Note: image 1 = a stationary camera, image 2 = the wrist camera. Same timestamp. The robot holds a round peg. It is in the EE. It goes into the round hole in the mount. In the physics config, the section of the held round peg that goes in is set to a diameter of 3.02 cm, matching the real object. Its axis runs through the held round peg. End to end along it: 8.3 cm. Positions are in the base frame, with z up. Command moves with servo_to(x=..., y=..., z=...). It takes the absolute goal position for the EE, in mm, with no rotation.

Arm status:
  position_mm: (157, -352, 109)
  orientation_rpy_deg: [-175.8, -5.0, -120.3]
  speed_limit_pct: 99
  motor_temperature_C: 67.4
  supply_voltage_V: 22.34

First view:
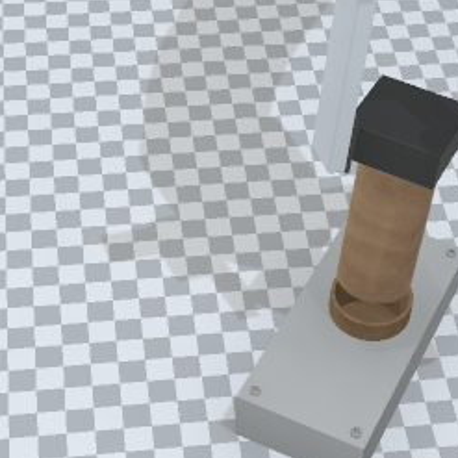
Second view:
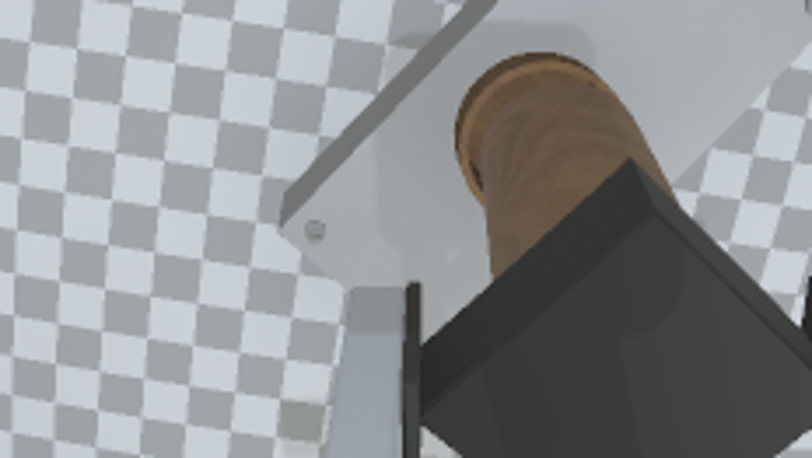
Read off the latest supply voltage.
22.34 V

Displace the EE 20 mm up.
servo_to(x=157, y=-352, z=129)

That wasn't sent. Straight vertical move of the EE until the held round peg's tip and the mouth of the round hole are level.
servo_to(x=157, y=-352, z=99)
